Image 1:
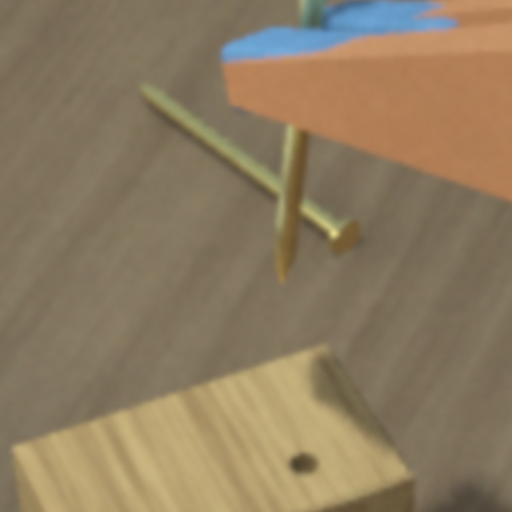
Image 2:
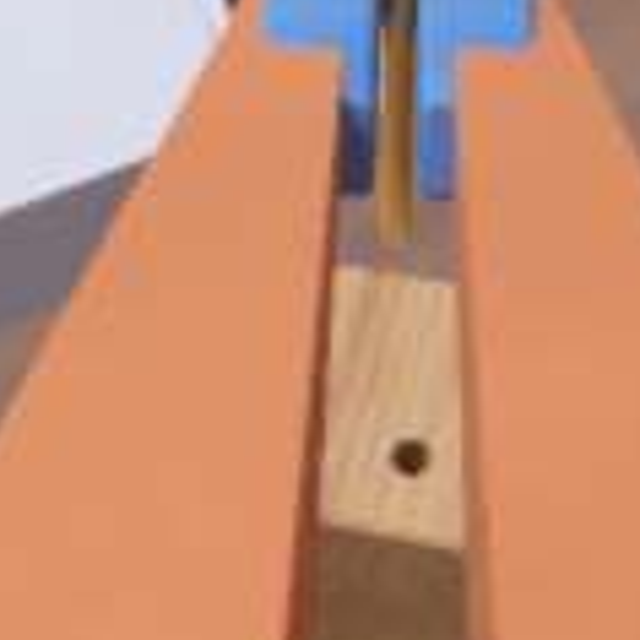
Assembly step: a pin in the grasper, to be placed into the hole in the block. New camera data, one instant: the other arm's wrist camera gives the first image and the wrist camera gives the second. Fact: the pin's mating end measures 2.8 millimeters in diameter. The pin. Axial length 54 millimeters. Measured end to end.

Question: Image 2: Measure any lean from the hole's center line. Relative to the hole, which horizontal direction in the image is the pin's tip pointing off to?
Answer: Left
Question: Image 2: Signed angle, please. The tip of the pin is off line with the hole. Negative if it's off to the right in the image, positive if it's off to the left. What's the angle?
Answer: 8°
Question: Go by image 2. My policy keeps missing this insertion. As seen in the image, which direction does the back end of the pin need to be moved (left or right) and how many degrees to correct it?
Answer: Left, 8 degrees
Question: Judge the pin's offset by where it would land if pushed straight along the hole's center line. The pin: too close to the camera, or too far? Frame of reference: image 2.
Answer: Too far
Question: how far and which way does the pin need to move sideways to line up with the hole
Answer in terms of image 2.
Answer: 3.3 mm left
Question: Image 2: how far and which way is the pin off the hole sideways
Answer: 3.3 mm right
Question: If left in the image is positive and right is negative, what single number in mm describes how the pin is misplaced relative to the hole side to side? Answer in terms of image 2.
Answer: -3.3 mm
